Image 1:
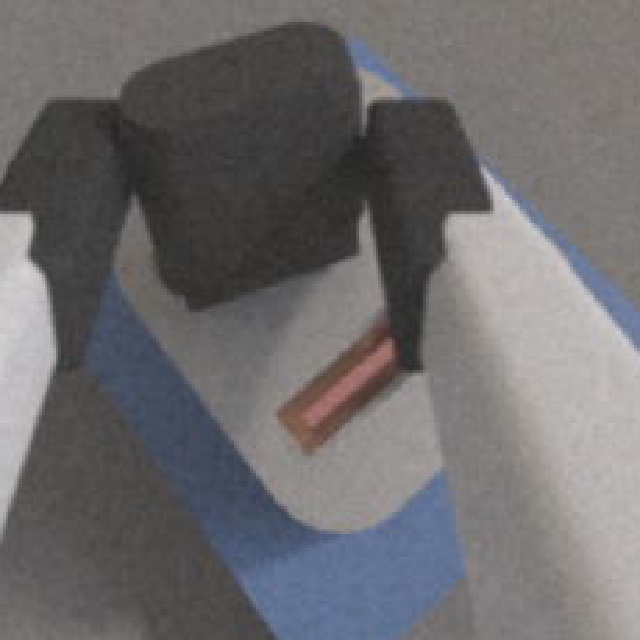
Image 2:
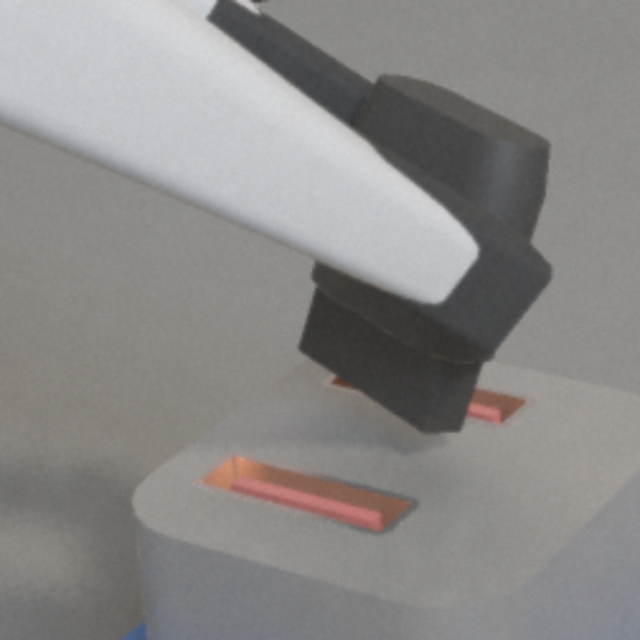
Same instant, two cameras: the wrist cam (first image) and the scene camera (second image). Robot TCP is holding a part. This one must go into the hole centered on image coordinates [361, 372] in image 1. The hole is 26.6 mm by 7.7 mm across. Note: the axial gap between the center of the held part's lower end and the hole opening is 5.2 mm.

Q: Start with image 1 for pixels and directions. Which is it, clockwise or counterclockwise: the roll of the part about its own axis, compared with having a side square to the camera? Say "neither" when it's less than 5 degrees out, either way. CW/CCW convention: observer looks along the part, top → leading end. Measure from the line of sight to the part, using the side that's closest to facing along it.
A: counterclockwise
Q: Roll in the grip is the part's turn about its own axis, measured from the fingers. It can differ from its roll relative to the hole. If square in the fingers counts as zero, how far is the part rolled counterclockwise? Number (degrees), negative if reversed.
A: 19
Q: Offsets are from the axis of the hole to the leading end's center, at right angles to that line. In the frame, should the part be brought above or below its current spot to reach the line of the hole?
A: Below
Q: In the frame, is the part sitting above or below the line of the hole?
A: Above
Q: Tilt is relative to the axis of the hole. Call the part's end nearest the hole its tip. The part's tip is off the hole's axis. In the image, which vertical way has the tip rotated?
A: Down
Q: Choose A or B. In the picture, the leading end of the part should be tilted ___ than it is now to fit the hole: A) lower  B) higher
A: B
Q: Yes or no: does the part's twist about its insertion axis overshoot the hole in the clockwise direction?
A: Yes
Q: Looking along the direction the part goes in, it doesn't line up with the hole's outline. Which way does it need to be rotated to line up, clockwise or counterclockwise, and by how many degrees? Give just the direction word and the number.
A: counterclockwise 18
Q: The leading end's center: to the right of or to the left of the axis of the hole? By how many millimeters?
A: 13 mm left
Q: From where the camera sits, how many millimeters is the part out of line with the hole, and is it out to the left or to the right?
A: 13 mm, to the left
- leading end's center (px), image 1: [269, 266]
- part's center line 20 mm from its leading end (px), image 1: [253, 176]
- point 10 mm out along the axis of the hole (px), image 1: [361, 361]
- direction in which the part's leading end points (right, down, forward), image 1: [0.10, 0.71, 0.70]
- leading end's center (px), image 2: [377, 390]
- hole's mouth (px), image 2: [304, 492]
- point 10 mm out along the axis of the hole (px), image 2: [299, 421]
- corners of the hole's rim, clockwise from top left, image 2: [198, 482], [233, 456], [412, 503], [380, 531]
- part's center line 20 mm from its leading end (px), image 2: [421, 247]
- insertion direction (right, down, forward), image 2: [0.05, 0.89, 0.46]
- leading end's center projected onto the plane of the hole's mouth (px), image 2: [379, 425]
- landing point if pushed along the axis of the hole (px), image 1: [272, 275]
